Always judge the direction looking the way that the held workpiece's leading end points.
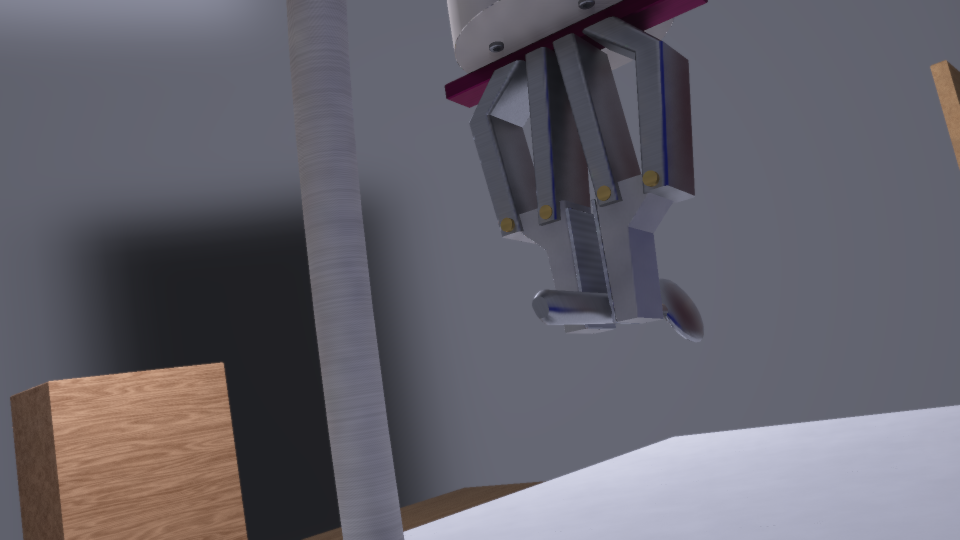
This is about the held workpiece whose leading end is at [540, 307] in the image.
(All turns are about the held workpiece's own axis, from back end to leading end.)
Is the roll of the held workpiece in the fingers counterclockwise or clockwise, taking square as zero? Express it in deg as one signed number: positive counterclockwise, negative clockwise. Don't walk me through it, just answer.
-17

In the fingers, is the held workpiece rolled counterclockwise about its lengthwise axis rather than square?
No
